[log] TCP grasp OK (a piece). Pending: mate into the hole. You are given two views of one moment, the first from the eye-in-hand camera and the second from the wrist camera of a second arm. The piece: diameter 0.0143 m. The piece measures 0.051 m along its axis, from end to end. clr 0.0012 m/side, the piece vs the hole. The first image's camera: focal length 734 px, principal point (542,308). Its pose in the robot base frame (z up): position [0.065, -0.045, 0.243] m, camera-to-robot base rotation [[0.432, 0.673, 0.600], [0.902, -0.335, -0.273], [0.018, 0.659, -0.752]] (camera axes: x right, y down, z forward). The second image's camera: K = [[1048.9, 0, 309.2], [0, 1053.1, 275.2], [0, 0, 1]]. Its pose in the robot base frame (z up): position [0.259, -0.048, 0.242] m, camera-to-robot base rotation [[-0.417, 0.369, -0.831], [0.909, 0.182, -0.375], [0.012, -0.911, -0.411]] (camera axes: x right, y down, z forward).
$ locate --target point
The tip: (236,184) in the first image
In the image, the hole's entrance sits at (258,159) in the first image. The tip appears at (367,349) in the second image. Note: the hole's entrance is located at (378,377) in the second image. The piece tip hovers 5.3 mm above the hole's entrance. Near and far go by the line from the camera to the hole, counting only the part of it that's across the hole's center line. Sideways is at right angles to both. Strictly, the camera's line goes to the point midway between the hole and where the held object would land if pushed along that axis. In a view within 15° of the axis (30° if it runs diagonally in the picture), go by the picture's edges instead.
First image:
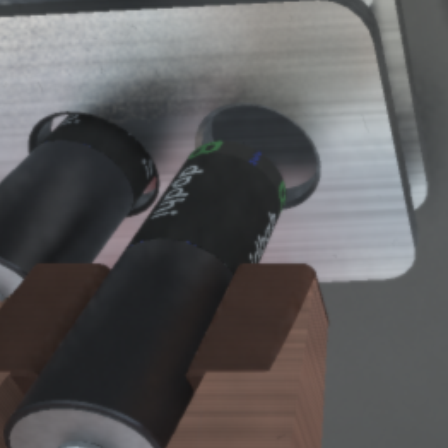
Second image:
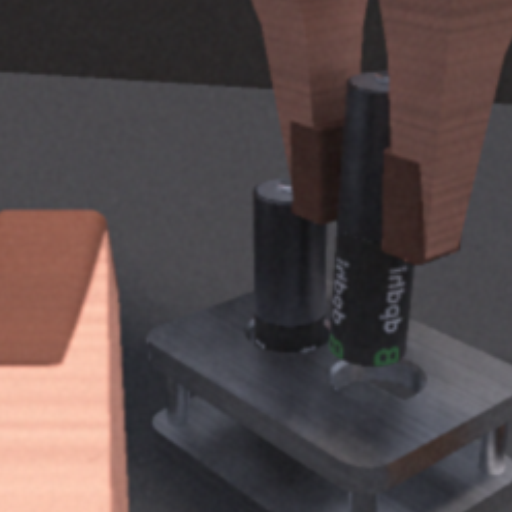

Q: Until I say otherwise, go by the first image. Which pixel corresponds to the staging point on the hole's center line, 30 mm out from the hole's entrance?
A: (190,286)
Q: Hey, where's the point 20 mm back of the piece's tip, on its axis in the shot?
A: (191,265)
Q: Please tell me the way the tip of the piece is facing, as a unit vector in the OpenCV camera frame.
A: [-0.04, -0.64, 0.77]
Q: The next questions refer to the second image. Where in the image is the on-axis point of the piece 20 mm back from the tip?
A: (375,249)
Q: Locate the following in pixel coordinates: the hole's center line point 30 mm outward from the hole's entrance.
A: (384,226)
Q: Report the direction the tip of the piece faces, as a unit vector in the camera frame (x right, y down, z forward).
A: [-0.05, 0.91, 0.41]
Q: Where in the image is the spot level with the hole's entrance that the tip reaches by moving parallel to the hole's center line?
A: (366,374)
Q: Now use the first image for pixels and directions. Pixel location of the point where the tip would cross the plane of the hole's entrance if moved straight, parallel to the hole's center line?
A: (246,165)
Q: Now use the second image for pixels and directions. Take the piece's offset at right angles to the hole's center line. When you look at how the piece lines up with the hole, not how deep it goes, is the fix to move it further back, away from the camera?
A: No
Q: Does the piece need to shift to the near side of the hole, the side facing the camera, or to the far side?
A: near
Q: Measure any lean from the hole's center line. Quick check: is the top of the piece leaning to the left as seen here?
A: No.
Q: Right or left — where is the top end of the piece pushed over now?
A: It is pushed over to the right.
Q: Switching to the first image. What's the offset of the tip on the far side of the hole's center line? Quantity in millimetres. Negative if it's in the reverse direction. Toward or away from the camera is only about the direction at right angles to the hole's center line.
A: 2
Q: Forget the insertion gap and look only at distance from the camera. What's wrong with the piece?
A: Too far from the camera.
